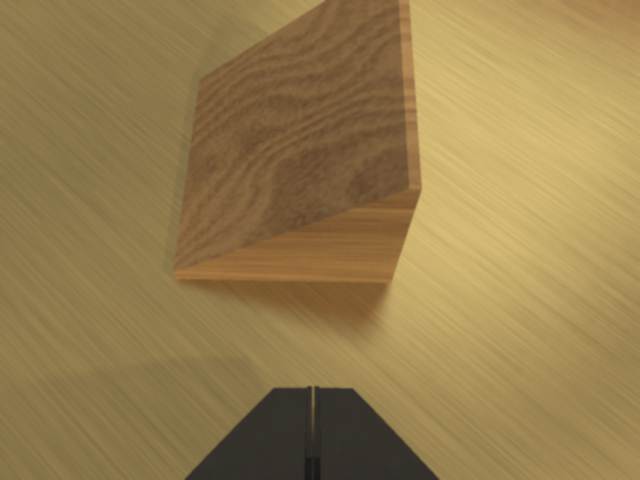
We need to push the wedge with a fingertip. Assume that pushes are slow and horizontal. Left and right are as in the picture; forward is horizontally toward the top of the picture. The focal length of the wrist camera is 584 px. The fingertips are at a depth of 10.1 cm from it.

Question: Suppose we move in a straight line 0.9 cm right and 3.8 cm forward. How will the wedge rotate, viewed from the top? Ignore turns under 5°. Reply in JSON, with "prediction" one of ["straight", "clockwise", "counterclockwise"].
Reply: {"prediction": "counterclockwise"}

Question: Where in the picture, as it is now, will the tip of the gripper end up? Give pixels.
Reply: [357, 225]

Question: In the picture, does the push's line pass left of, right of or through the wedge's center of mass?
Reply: Right of it

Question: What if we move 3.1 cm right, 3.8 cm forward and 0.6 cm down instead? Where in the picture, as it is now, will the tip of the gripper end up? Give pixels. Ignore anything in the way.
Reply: [462, 237]
